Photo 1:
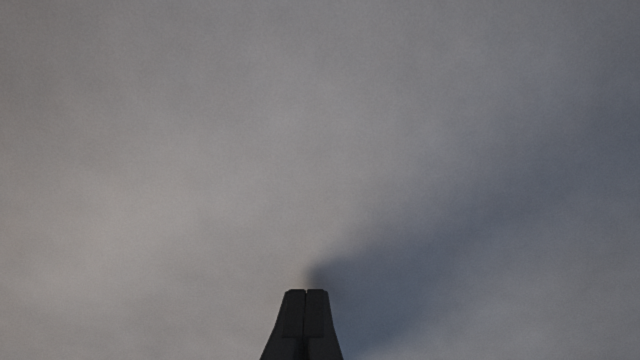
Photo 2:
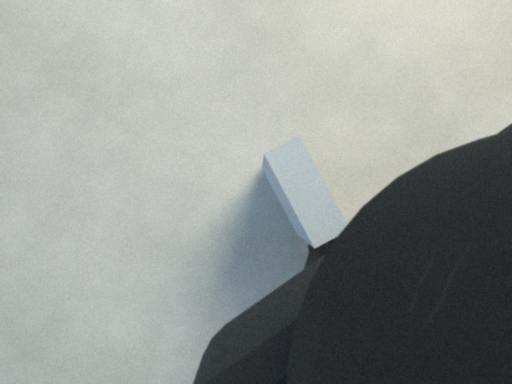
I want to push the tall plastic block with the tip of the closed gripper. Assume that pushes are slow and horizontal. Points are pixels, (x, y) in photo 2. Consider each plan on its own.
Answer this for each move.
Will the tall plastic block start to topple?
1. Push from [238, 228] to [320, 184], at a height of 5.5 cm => Yes.
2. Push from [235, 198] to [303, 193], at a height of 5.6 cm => Yes.
